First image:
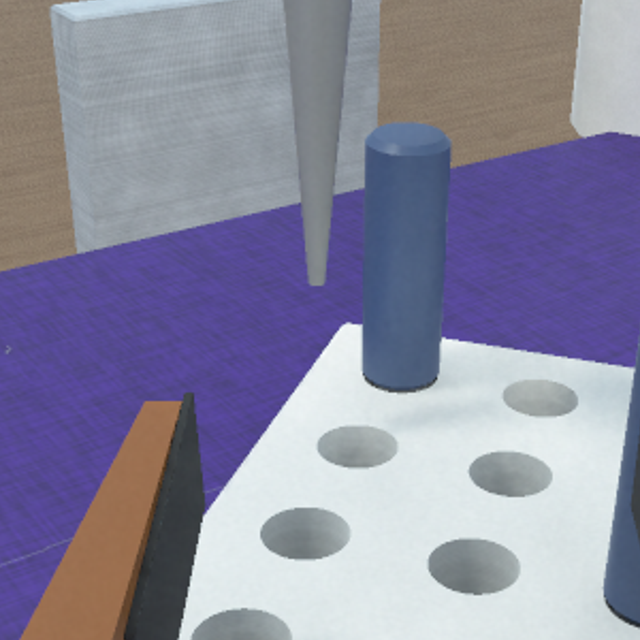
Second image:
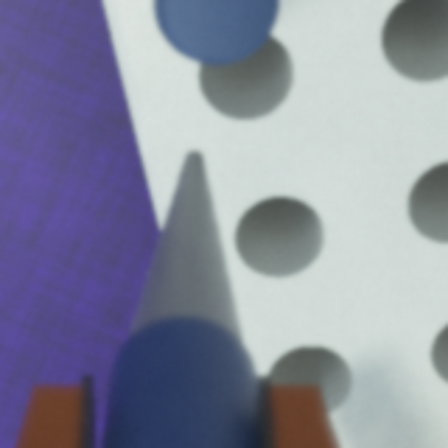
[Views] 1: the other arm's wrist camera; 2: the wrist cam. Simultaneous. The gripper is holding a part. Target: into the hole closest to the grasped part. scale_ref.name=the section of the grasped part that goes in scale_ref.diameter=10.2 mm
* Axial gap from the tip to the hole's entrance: 22.2 mm
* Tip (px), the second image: (194,158)
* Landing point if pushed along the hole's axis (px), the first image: (317,434)
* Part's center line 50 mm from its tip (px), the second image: (183,389)
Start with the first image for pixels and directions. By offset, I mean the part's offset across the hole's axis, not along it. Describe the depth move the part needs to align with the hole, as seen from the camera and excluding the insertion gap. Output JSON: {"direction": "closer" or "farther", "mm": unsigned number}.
{"direction": "closer", "mm": 2.9}
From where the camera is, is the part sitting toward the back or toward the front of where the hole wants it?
back
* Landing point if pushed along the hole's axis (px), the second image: (191,77)
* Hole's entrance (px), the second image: (246,75)
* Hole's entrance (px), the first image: (357,446)
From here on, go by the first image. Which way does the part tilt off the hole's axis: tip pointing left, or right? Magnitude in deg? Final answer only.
0°
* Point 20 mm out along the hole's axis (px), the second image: (253,148)
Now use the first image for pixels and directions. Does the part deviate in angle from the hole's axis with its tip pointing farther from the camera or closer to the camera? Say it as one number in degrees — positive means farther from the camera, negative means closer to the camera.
-4
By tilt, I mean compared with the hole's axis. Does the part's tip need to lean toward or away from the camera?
It needs to lean away from the camera.
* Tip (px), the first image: (316,282)
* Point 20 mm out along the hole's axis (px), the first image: (359,309)
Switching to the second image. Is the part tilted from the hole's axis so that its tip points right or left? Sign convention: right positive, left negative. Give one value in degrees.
1
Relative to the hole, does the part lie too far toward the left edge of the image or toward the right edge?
It lies too far toward the left edge.
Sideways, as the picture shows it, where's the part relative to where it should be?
Too far left
